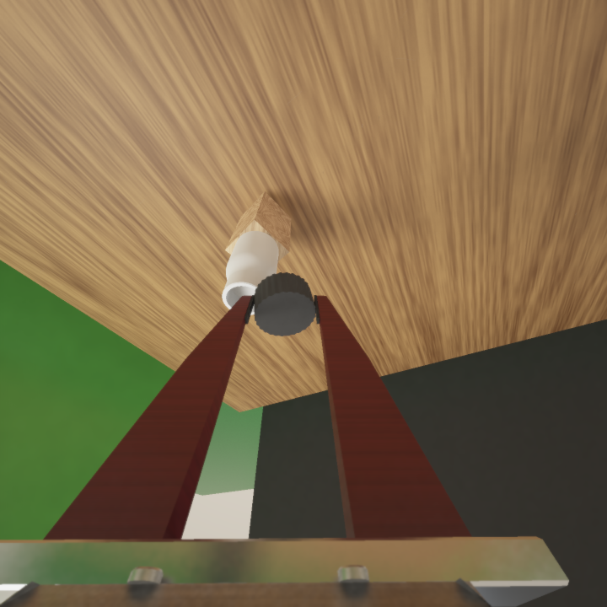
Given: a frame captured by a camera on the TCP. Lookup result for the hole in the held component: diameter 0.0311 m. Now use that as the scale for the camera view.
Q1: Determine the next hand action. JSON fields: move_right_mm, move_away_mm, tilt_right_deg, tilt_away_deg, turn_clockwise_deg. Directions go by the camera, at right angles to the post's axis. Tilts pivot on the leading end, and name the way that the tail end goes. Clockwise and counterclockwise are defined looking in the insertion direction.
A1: {"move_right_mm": -23.7, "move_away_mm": 15.1, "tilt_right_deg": -8, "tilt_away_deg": 2, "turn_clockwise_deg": 0}

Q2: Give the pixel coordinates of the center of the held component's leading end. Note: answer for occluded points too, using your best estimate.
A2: (282, 295)

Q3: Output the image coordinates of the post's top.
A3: (244, 300)

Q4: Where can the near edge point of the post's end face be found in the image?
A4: (246, 283)

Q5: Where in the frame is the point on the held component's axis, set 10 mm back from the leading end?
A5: (284, 306)

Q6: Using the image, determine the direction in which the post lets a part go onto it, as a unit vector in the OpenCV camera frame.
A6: [0.00, -0.65, 0.76]

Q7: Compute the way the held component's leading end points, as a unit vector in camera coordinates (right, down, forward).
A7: [-0.14, -0.64, 0.76]

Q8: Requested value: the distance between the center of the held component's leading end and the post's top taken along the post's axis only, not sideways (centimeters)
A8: 0.66 cm

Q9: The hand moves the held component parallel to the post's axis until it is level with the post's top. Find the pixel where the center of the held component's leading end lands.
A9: (283, 289)

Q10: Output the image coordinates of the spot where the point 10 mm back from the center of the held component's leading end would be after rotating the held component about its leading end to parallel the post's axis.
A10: (282, 306)
